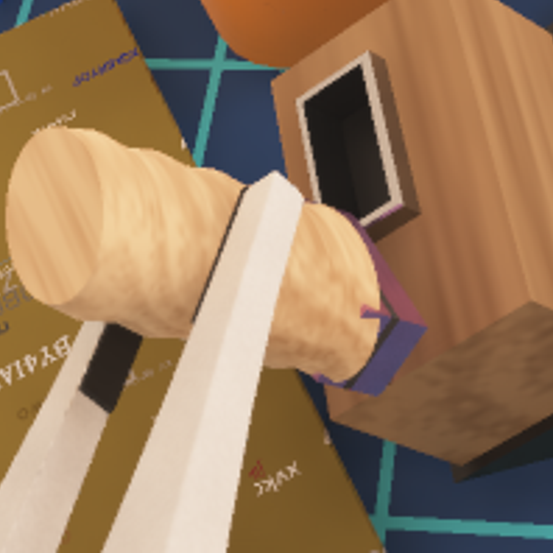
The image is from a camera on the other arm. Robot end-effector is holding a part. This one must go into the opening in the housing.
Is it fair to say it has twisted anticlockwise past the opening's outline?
Yes
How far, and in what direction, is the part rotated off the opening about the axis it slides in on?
21 degrees counterclockwise
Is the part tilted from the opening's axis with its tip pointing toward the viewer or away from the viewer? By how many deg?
toward, 5 deg
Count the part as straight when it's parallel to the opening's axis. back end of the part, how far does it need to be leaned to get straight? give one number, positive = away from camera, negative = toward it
-5°
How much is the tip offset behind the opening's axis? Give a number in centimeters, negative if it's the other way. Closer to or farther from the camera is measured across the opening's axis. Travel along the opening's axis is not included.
-1.91
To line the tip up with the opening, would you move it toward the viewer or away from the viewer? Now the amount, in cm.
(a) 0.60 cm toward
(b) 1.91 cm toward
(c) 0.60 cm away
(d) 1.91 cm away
d
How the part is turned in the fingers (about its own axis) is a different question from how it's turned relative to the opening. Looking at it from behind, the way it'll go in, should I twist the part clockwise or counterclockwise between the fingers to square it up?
clockwise
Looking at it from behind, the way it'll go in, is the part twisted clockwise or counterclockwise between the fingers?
counterclockwise
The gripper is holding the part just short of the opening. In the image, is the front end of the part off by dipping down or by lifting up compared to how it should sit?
up
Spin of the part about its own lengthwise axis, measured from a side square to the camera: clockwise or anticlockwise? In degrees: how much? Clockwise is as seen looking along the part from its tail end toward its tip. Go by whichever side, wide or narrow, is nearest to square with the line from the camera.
clockwise, 30 deg
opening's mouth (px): (345, 149)
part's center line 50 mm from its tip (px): (85, 221)
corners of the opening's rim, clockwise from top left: (302, 102), (361, 62), (391, 200), (328, 240)
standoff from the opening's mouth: 0.14 cm
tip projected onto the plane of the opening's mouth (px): (376, 306)
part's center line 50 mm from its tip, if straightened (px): (116, 197)
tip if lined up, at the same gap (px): (339, 146)
